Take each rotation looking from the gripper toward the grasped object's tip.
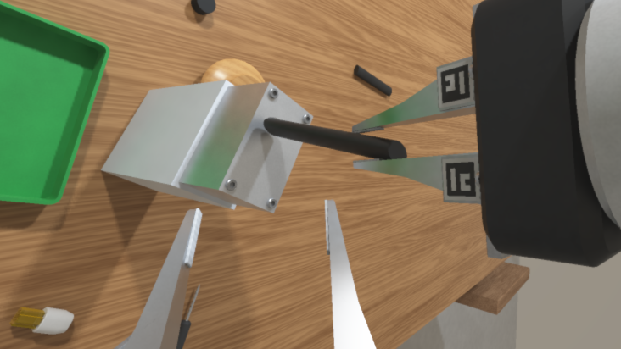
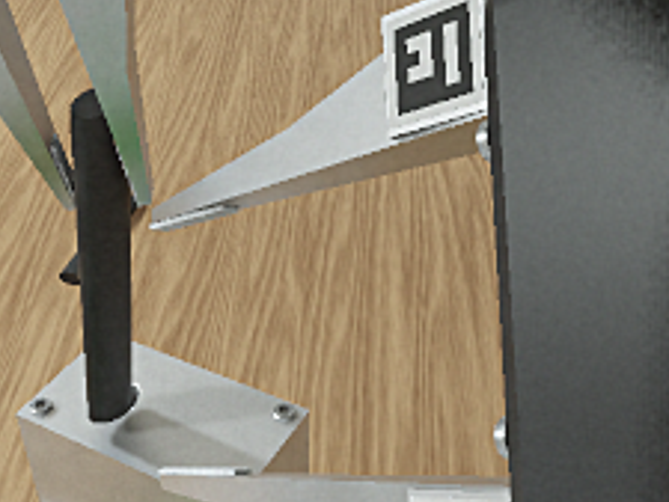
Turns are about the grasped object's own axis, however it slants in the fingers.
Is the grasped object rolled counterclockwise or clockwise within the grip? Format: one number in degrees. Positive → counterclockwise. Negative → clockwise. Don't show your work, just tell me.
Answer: -25

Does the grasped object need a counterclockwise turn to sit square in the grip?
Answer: Yes

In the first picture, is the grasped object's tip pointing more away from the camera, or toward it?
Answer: Away
